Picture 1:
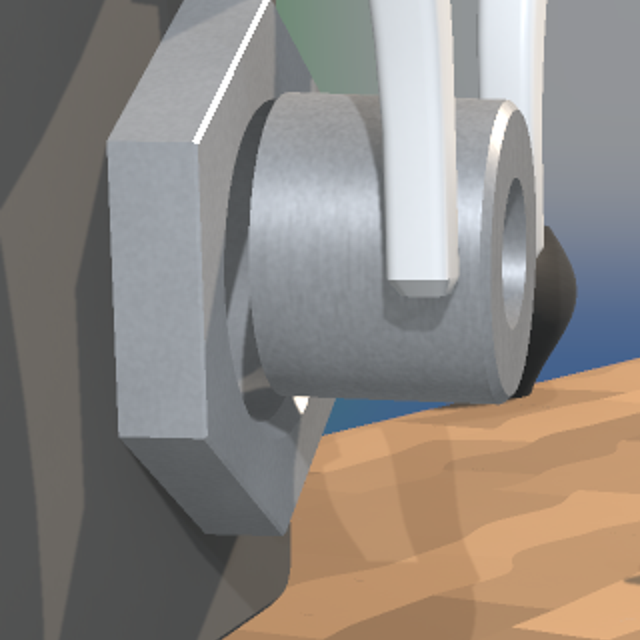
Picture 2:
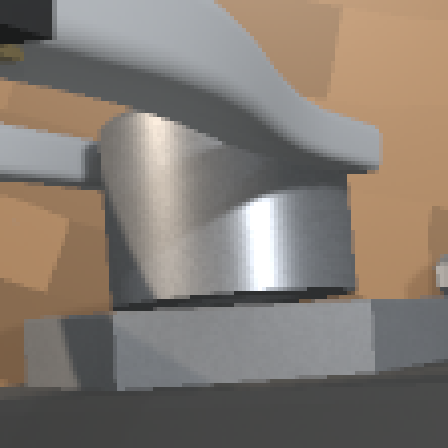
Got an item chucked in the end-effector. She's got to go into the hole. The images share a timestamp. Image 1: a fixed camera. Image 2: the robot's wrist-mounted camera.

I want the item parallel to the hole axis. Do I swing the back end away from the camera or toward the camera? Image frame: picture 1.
Toward
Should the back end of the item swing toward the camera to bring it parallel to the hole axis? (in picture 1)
Yes
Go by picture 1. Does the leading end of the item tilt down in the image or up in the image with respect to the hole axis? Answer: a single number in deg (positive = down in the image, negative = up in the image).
-1
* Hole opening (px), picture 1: [278, 270]
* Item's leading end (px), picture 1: [287, 245]
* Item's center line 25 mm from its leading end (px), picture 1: [495, 252]
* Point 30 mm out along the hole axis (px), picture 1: [525, 274]
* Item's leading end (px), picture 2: [238, 300]
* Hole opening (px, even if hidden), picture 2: [251, 307]
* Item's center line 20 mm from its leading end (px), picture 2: [228, 171]
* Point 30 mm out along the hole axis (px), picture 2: [241, 116]
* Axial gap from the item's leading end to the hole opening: 1.2 mm
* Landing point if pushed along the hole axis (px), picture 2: [238, 307]
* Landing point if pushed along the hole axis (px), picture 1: [278, 244]
